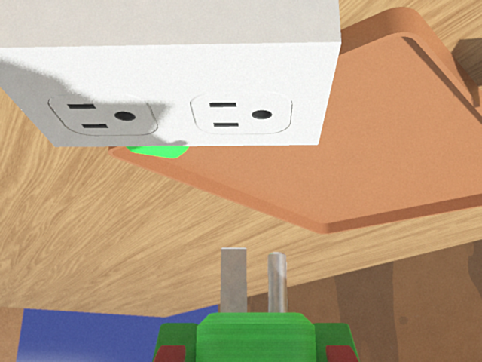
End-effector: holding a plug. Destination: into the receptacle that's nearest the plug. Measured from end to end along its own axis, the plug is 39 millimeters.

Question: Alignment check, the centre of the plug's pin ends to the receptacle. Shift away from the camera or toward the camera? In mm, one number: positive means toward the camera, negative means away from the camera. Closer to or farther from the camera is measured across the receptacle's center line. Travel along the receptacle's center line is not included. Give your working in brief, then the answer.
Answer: Tip at (254,253), receptacle at (241,114)
Gap along the axis ≈ 42.5 mm
Pushed straight in, it lands at (254,107)
Its miss has a component of 8.0 px toward the camera
Scale that way ≈ 1.62 px/mm
Offset = 8.0 / 1.62 = 4.9 mm
=> -4.9
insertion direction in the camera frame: [0.01, -0.94, 0.35]
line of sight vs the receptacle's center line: 63 deg
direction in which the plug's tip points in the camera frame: [0.00, -0.94, 0.35]
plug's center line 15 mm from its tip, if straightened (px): (253,313)
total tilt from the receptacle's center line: 1 deg
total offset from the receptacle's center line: 6.1 mm
